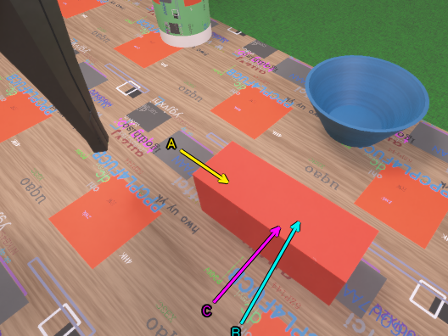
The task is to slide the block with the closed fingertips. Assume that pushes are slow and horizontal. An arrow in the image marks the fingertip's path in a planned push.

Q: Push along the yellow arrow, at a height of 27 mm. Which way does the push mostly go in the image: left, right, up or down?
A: right

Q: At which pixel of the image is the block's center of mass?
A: (278, 219)

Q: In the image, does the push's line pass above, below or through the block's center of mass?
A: Through it

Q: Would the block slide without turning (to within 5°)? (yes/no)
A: yes
